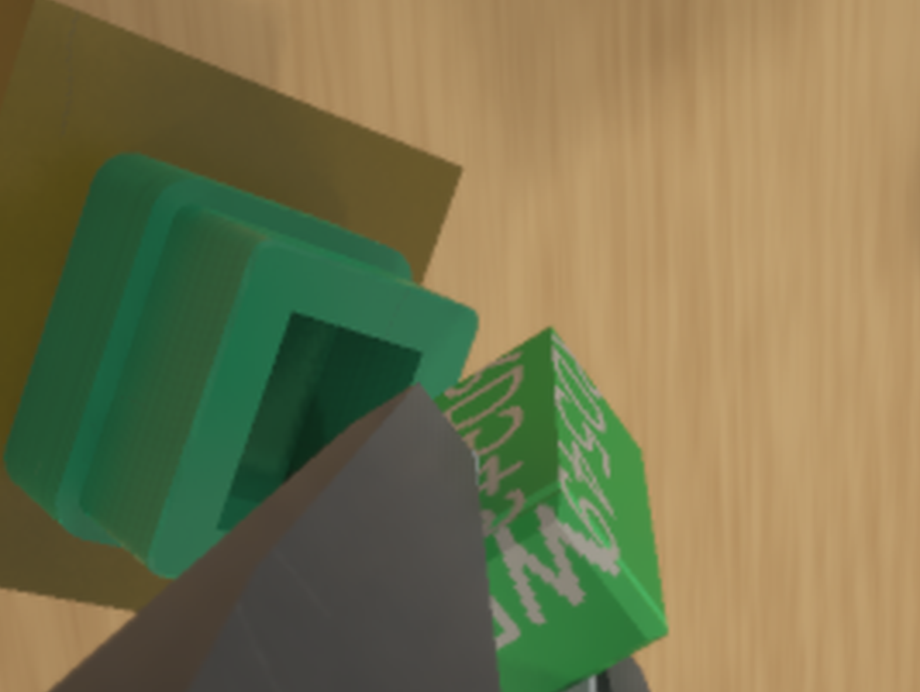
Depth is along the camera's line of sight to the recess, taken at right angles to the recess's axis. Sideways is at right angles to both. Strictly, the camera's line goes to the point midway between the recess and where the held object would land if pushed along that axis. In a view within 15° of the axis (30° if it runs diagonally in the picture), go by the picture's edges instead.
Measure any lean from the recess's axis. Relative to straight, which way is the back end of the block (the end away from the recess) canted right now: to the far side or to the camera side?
Camera side
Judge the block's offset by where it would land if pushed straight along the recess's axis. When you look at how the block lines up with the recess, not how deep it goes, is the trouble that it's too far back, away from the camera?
Yes
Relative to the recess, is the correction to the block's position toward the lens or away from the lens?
Toward the lens
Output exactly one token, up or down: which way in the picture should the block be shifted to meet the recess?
down
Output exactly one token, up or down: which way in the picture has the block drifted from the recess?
up
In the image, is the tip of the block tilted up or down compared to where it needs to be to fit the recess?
up
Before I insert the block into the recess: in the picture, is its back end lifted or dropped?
Dropped
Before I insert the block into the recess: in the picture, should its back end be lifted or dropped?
Lifted
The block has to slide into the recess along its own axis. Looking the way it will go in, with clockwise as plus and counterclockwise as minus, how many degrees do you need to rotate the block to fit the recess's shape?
-29°
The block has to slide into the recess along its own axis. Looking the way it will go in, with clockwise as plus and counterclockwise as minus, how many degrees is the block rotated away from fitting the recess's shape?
+29°
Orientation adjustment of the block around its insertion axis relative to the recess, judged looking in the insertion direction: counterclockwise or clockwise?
counterclockwise
